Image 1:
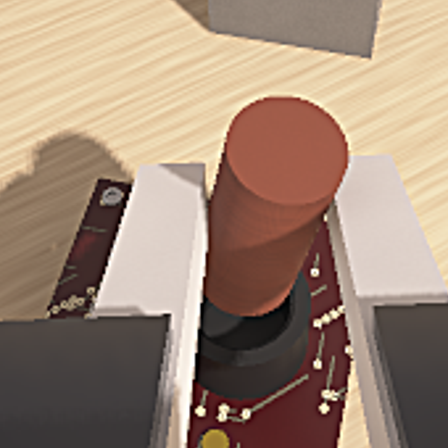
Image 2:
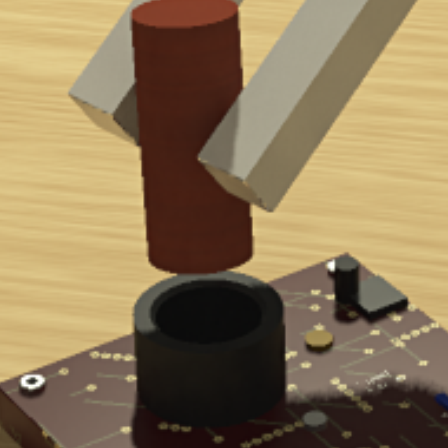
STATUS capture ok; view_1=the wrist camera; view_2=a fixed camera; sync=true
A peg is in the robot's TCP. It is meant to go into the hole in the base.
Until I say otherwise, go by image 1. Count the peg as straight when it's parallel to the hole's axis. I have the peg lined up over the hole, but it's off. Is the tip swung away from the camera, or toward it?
Away from the camera.
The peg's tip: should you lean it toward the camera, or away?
toward
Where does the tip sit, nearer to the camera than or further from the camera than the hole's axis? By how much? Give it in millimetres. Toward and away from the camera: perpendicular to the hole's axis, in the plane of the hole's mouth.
further, 0.5 mm
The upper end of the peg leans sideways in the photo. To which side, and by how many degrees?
Right, 8.5°
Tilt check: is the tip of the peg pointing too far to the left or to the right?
left
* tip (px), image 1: (245, 268)
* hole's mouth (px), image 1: (242, 300)
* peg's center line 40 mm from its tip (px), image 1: (278, 173)
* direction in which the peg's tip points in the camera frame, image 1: [-0.15, 0.54, 0.83]
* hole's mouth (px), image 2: (208, 310)
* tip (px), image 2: (201, 255)
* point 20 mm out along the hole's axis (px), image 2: (204, 221)
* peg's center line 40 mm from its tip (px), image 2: (187, 54)
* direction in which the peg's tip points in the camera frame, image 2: [0.06, 0.95, 0.29]
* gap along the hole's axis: 12.5 mm
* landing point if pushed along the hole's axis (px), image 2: (203, 310)
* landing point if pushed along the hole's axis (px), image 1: (245, 298)
